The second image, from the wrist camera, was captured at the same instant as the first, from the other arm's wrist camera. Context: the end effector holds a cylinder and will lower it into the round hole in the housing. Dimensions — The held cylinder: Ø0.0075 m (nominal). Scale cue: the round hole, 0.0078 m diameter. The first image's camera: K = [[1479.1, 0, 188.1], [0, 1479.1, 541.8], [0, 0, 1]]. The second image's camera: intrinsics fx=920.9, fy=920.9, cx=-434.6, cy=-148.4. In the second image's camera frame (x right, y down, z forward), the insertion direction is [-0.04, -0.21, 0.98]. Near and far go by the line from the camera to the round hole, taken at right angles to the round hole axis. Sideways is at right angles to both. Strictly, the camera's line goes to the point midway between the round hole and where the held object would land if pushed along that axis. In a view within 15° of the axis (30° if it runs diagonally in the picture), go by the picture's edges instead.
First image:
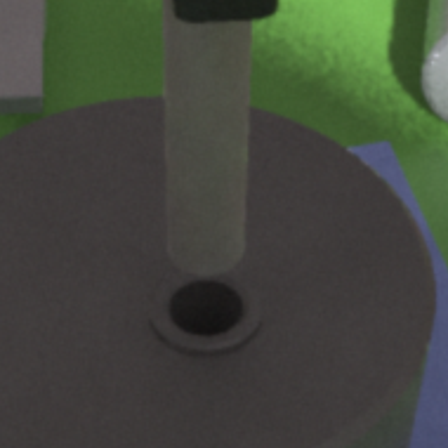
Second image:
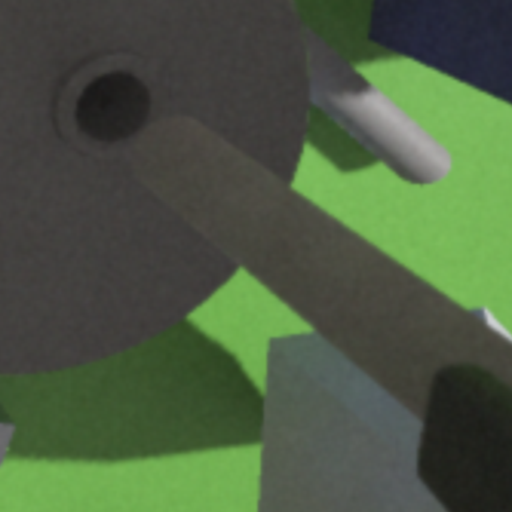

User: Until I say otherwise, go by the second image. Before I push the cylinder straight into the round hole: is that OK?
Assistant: Yes. It's lined up and straight, so slide it straight in.
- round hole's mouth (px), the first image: (206, 303)
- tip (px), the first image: (205, 247)
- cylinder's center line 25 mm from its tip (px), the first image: (207, 35)
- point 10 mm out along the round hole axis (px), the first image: (206, 233)
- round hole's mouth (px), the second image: (117, 110)
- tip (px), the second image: (171, 152)
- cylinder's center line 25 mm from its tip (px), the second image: (427, 351)
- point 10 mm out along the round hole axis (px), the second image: (186, 163)
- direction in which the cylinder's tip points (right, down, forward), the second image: [-0.04, -0.21, 0.98]
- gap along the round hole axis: 8.0 mm
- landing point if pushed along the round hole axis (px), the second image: (117, 111)
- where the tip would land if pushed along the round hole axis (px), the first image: (205, 303)
